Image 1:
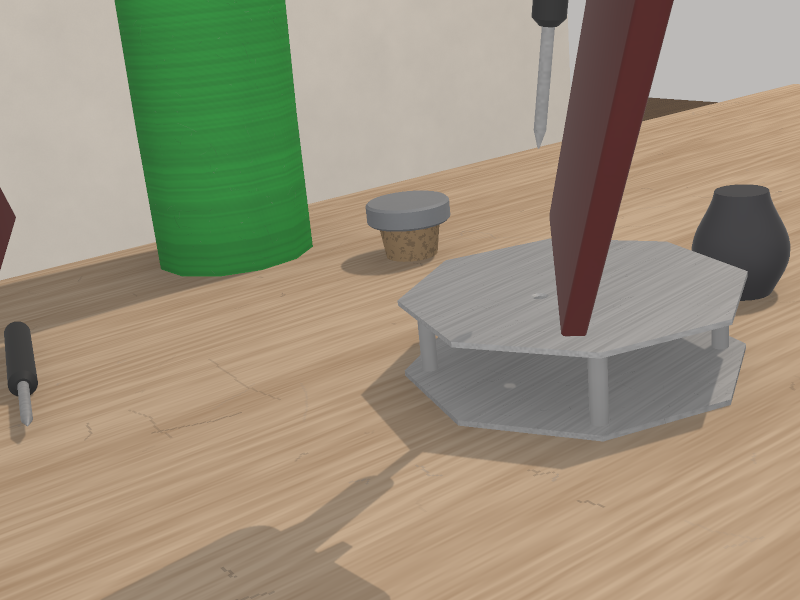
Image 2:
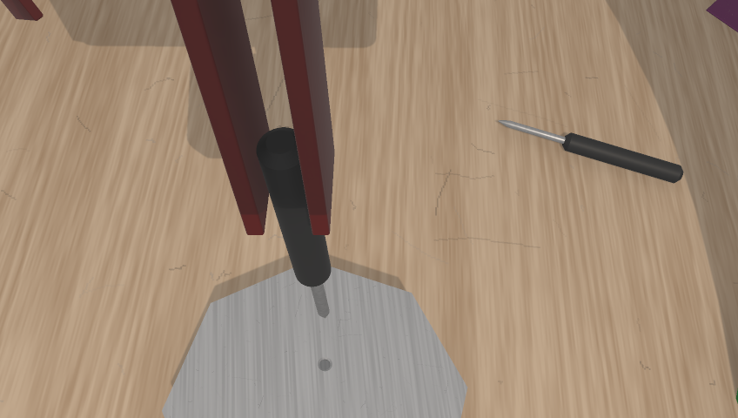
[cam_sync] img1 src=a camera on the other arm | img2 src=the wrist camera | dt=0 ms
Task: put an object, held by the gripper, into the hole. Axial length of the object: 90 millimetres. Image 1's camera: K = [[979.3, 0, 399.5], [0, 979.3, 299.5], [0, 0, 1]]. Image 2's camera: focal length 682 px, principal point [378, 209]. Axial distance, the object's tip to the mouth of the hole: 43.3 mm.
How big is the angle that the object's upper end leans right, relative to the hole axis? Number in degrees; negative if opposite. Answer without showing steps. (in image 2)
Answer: -8
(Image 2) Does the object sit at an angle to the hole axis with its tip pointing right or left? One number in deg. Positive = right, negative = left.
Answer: 8
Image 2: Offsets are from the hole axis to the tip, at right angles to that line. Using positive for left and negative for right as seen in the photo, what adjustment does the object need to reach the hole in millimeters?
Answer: -3 mm
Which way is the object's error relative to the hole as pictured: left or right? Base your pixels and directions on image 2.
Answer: Left
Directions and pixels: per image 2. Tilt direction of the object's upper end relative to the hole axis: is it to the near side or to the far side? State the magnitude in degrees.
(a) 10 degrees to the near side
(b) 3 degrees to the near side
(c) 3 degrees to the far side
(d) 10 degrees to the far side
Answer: b
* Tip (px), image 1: [538, 148]
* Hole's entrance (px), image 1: [539, 296]
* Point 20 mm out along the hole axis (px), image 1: [536, 229]
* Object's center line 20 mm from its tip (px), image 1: [544, 74]
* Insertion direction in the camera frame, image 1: [0.10, 0.94, 0.33]
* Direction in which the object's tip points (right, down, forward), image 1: [-0.02, 0.90, 0.43]
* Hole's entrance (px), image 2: [325, 364]
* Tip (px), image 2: [325, 317]
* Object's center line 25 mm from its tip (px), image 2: [316, 284]
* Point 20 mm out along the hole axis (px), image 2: [329, 345]
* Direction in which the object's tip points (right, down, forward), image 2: [0.02, 0.48, 0.88]
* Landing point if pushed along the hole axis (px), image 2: [316, 362]
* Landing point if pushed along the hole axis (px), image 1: [545, 298]
